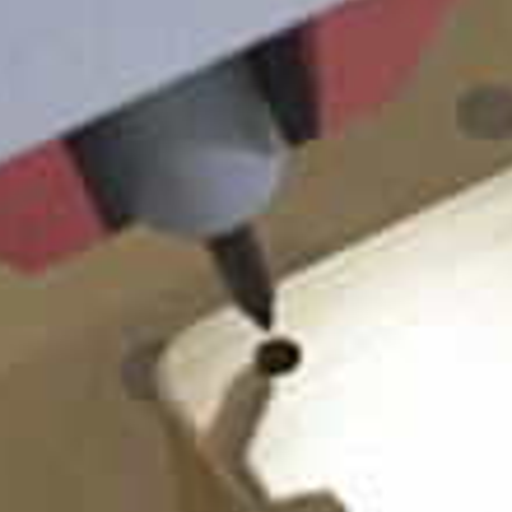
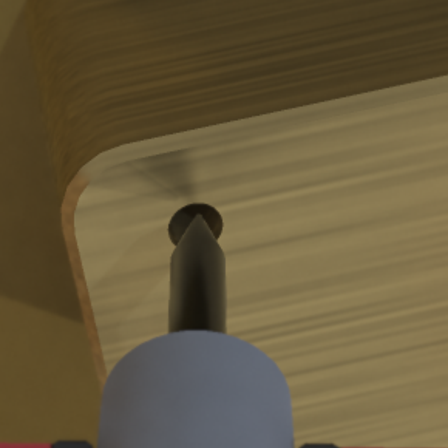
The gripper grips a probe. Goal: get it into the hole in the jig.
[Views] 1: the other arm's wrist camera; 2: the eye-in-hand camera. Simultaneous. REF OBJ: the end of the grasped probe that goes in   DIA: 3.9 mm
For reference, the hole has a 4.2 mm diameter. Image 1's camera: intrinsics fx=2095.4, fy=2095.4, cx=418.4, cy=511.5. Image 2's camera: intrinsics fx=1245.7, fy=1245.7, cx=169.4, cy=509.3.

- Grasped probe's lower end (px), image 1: (269, 331)
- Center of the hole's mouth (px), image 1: (278, 356)
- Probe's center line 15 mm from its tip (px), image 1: (225, 226)
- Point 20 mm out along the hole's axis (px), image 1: (264, 195)
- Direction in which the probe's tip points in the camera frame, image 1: [0.16, 0.46, 0.88]
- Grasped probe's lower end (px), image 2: (198, 217)
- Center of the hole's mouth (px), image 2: (195, 227)
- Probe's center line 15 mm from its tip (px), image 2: (197, 340)
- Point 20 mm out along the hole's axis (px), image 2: (249, 391)
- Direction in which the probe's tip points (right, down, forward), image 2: [0.02, -0.70, 0.71]
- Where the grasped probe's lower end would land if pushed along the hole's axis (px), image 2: (195, 207)
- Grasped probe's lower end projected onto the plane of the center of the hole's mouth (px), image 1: (269, 341)

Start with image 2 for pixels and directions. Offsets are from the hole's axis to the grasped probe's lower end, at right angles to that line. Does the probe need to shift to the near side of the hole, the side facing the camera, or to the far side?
far

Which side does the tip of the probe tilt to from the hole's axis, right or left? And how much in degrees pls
10° right

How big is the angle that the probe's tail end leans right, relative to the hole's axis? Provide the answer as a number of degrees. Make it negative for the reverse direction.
-10

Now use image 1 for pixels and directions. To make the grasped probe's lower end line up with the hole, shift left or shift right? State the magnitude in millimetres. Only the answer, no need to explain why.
1 mm right
